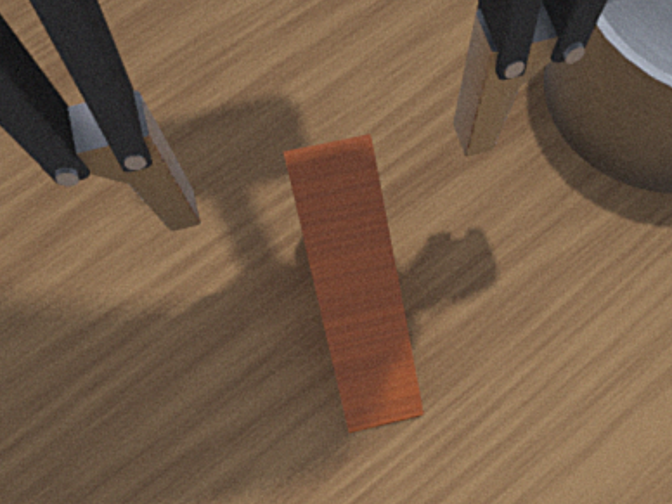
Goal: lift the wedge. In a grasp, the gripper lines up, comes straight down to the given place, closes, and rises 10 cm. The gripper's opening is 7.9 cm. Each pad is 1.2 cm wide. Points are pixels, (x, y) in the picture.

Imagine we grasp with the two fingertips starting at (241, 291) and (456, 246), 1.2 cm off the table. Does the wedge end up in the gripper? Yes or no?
Yes
